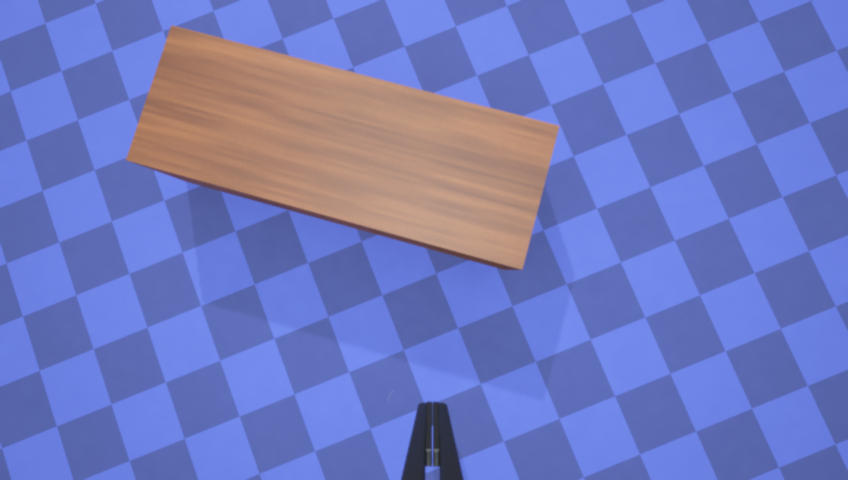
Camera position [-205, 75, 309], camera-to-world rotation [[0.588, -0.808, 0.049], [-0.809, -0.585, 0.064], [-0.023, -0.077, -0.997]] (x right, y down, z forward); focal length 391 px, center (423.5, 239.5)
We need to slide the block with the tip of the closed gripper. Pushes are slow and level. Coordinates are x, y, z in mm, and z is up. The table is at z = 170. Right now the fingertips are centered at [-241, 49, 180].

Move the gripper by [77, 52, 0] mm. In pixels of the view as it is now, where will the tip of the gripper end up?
[441, 126]

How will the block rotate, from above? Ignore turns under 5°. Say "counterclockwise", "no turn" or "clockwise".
counterclockwise
